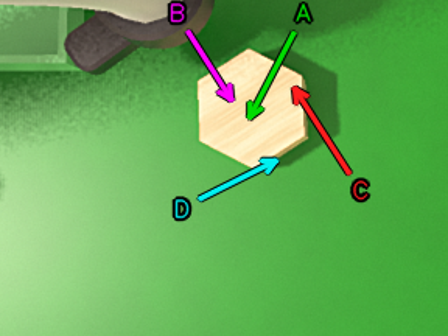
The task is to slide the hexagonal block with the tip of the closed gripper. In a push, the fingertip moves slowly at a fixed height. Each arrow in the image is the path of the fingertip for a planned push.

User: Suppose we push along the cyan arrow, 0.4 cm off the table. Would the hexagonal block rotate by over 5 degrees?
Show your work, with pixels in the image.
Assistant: The push goes from (200, 198) to (275, 160).
In the image, it goes mostly right.
The center of mass is at (253, 110).
The push's line passes below the center of mass.
Pushing right, below the center of mass, turns it counterclockwise.
Answer: Yes.
